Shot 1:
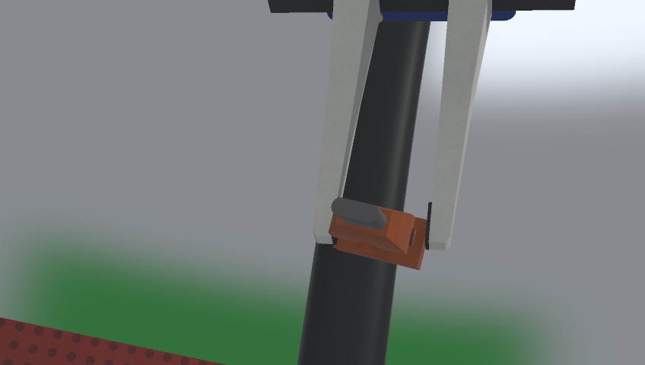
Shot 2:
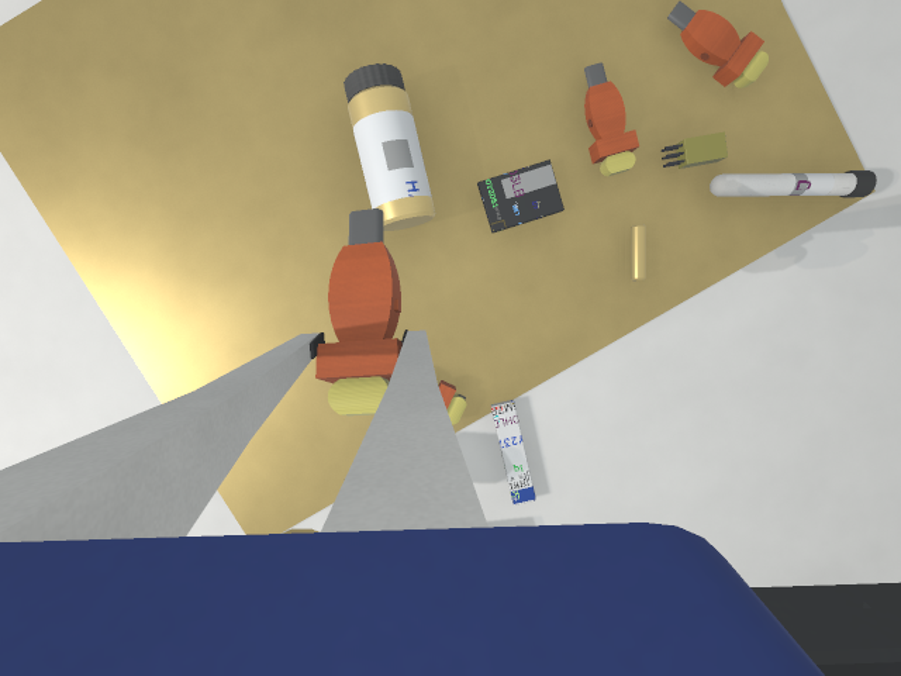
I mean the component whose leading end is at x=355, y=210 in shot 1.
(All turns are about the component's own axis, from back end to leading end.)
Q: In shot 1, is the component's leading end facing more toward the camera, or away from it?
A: toward

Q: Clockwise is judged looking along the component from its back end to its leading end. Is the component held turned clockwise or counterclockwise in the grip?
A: counterclockwise

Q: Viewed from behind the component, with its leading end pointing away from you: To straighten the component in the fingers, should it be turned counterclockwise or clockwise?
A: clockwise

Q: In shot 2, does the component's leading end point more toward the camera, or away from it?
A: away
